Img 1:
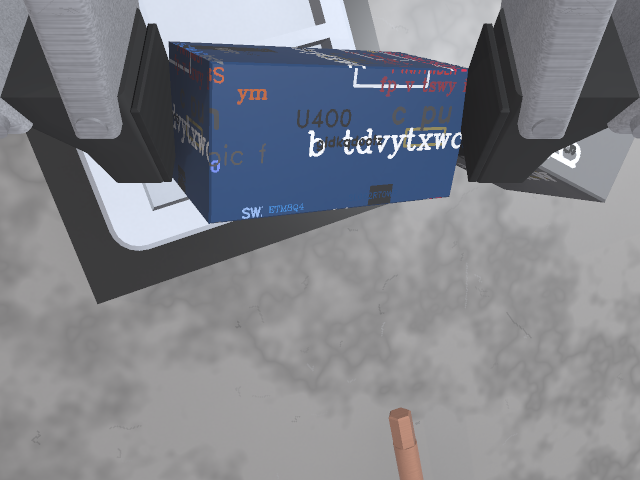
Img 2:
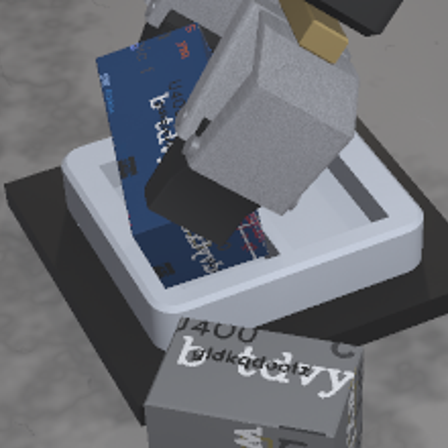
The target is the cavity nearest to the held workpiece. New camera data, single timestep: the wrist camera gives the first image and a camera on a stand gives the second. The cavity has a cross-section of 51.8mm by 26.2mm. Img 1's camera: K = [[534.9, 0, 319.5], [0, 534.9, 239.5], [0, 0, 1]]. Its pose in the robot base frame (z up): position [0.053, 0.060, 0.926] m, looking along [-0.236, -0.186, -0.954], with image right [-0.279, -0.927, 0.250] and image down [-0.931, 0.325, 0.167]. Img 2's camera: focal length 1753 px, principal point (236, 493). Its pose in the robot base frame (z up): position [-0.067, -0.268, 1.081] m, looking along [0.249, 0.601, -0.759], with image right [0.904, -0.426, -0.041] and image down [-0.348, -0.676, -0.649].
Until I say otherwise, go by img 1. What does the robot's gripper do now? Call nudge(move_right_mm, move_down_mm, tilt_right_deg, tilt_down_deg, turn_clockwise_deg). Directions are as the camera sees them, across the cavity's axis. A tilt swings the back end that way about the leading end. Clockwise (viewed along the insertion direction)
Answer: nudge(-8.9, 2.1, -14, -16, -16)

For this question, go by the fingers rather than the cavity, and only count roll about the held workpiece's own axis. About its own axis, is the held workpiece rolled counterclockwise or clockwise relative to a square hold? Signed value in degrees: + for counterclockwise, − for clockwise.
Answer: -6
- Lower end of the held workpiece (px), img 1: (292, 110)
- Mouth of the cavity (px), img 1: (242, 123)
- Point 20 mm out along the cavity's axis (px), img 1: (253, 118)
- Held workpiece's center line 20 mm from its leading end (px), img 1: (339, 135)
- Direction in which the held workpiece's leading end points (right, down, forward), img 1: [-0.47, -0.41, 0.78]
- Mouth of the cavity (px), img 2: (187, 208)
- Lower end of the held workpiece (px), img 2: (196, 184)
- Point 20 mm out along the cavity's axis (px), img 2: (181, 144)
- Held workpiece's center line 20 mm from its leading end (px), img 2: (171, 137)
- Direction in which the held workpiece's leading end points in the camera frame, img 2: [0.27, 0.39, 0.88]
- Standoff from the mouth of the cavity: 14 mm
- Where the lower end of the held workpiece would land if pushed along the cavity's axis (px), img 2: (200, 231)
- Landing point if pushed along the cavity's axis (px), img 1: (279, 114)
